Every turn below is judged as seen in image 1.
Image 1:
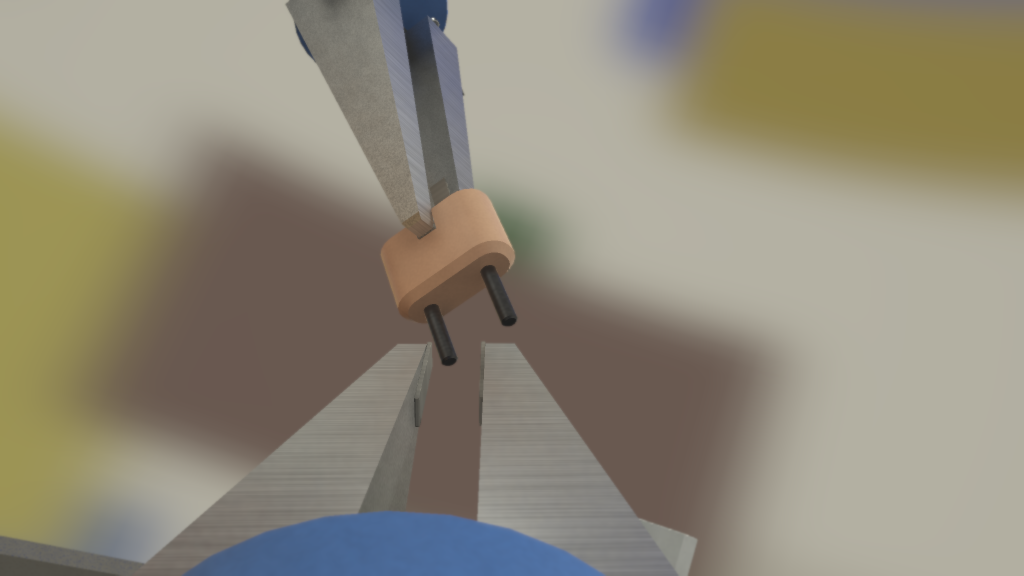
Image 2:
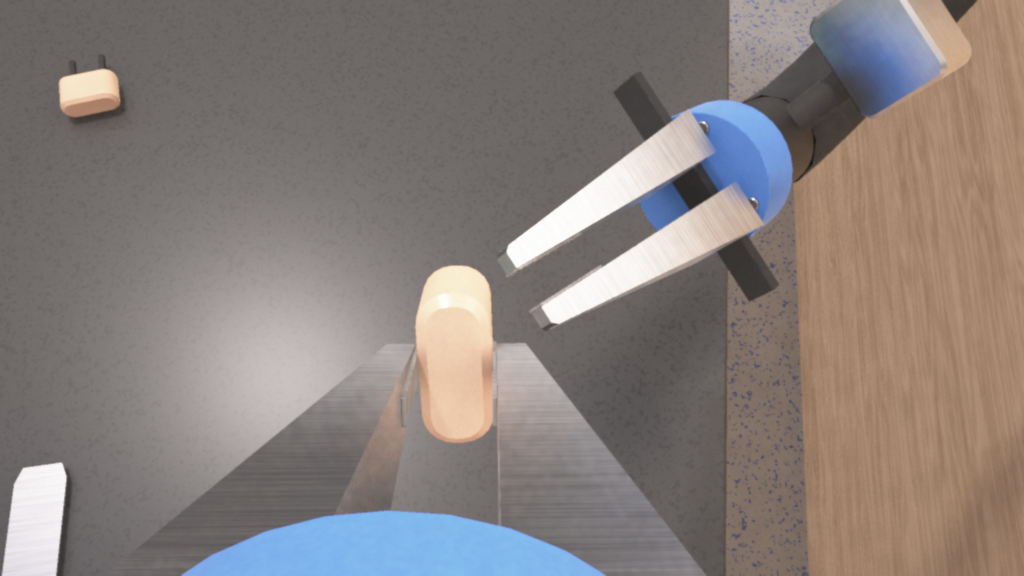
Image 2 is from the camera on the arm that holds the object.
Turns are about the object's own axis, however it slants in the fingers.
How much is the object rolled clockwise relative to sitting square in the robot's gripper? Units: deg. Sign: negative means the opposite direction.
+2

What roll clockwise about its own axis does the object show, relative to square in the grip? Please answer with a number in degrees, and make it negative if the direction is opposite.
+2
